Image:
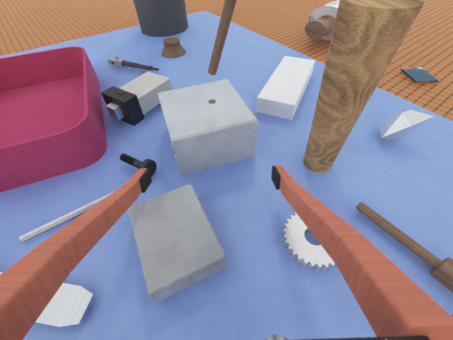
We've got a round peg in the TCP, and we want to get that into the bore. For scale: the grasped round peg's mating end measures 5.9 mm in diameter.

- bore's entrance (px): [212, 101]
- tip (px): [211, 73]
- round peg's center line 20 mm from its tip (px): [219, 44]
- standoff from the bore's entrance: 23.1 mm
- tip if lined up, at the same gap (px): [209, 71]
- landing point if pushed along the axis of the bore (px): [214, 103]
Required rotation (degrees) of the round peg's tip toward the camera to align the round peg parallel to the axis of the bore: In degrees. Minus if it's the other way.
7
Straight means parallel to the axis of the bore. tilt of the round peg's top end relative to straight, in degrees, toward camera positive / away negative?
+7°
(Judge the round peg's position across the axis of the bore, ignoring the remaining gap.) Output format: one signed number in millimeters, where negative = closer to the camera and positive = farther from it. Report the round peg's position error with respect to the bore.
-2.6
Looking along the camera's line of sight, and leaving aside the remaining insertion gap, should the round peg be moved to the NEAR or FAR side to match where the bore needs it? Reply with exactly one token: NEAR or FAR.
FAR
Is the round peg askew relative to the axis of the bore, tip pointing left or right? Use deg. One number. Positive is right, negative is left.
-17
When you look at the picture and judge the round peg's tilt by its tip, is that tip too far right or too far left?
The tip is too far left.
